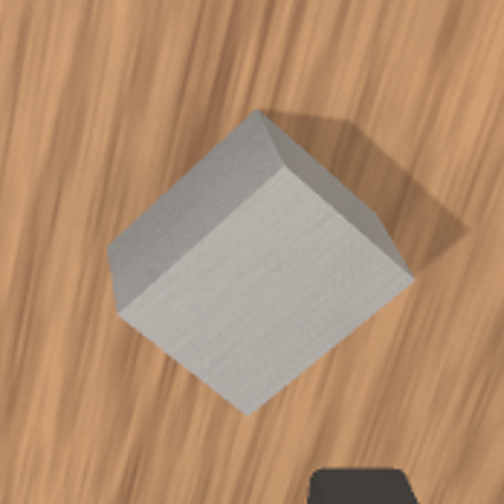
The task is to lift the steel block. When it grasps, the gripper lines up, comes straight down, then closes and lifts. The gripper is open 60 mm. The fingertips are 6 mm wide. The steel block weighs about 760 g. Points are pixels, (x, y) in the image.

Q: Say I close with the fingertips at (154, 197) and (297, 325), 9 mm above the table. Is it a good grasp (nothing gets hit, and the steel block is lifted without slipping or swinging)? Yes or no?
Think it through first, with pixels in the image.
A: Way in: clear.
The fingers overlap it by 25 mm from their tips.
Width at the pads: 48 mm
Once gripped, the pads press on it head-on.
Weight: about 760 g
Center of mass: (252, 262), 7 mm horizontally from the middle of where it's gripped
The pads can hold that.
Answer: Yes
